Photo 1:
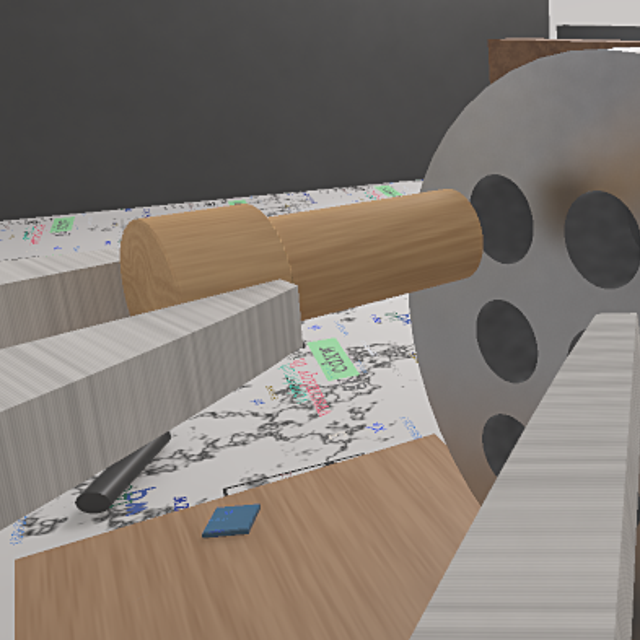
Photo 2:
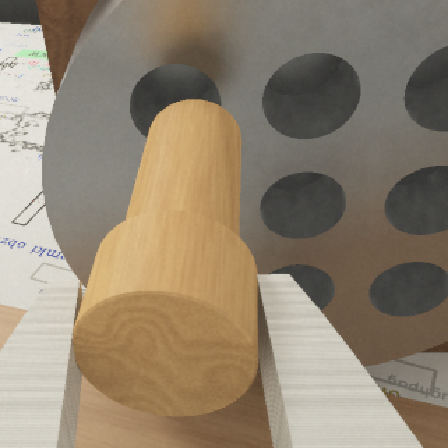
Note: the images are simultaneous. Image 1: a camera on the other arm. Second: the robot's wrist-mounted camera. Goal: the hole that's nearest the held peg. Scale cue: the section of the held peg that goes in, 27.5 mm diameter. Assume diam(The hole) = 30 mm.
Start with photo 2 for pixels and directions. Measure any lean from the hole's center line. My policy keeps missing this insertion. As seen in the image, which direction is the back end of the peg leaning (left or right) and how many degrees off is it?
Left, 4 degrees
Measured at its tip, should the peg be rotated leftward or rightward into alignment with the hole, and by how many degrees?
Leftward, 4°
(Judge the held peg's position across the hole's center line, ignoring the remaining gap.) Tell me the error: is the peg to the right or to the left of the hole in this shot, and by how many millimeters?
To the right, 6 millimeters
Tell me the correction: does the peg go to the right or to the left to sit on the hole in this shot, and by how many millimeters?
To the left, 6 millimeters
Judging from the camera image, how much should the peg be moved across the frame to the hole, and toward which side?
6 mm toward the left
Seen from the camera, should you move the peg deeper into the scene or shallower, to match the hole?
Deeper
